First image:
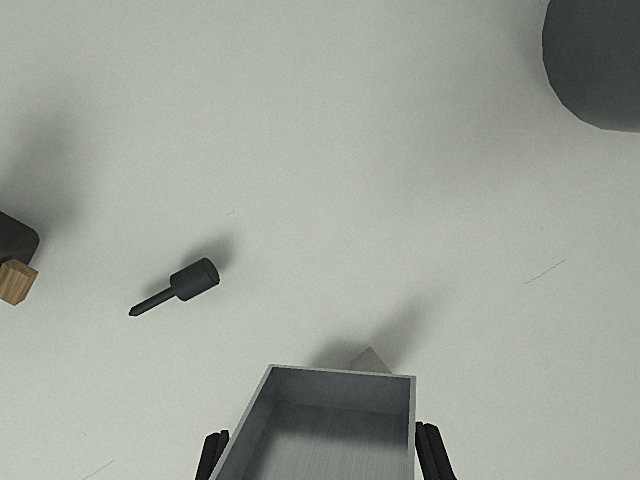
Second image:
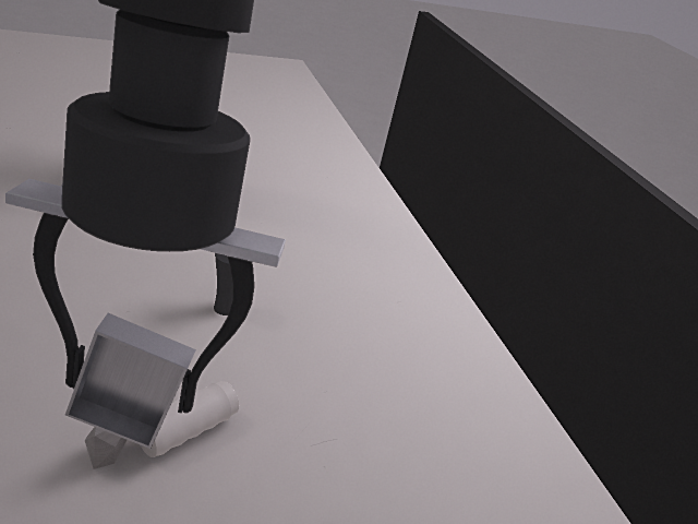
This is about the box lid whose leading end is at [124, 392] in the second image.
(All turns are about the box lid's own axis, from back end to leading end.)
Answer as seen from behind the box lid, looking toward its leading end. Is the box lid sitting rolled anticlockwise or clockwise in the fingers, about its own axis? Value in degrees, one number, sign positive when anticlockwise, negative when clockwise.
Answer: 13

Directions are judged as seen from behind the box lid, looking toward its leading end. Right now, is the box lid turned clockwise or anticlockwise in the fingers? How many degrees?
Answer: anticlockwise, 13°

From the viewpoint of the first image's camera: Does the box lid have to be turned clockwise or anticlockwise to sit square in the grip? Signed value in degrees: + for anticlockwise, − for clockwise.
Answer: 13

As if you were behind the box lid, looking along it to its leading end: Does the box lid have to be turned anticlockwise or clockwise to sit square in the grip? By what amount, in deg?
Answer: clockwise, 13°

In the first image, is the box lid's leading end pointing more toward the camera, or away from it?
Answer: toward
